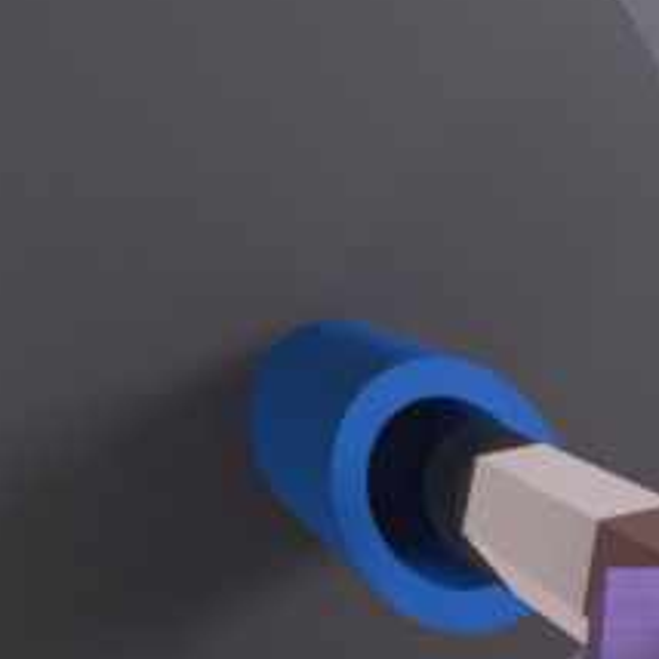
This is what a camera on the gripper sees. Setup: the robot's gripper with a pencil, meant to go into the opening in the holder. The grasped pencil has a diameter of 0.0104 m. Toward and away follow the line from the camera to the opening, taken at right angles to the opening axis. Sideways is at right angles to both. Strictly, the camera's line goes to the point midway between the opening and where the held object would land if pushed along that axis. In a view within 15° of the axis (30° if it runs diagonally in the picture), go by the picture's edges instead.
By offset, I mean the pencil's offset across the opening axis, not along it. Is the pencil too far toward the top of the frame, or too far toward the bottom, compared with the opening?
Too far toward the top

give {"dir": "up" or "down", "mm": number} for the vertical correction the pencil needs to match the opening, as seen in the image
{"dir": "down", "mm": 1.3}
